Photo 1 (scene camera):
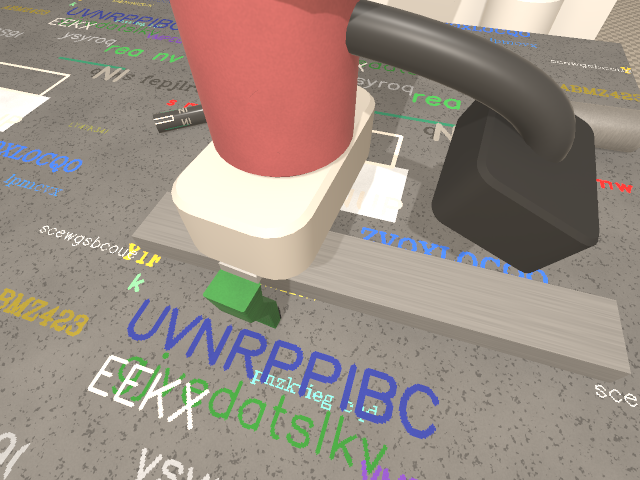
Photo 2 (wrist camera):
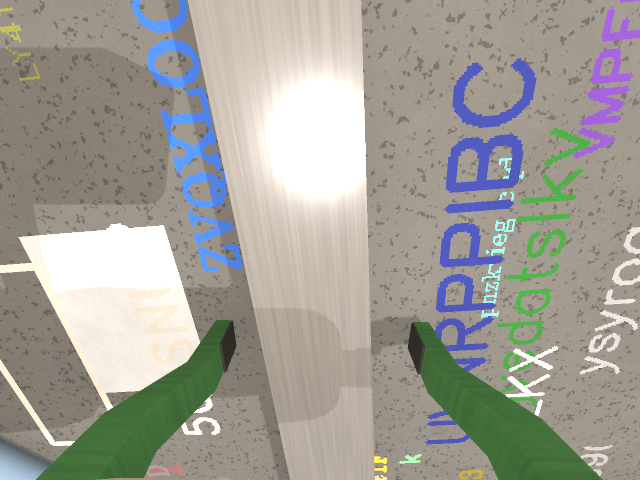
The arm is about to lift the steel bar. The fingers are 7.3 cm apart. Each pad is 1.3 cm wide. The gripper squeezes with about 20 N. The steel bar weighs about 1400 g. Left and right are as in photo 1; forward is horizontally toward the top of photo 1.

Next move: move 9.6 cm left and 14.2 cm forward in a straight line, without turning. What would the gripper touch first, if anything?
The steel bar
